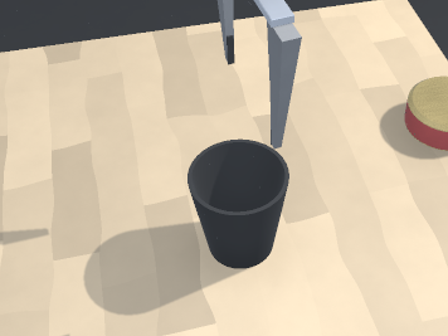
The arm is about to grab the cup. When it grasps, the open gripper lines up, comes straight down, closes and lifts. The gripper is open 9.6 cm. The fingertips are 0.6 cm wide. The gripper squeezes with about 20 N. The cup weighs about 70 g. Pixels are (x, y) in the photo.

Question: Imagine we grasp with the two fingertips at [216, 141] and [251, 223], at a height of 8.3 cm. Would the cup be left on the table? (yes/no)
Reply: no
